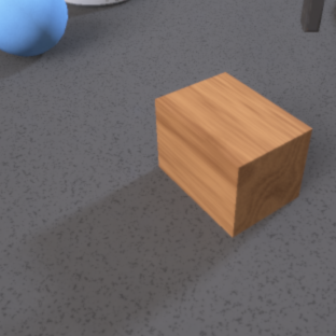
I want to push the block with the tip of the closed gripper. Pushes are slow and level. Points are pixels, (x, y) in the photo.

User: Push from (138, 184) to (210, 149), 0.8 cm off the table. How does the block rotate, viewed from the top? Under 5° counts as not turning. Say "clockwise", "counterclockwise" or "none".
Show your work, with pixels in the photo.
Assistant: In the photo, it goes mostly right.
The center of mass is at (228, 149). Projected to the push's height, it's at (227, 169).
The push's line passes above the center of mass.
Pushing right, above the center of mass, turns it clockwise.
Answer: clockwise
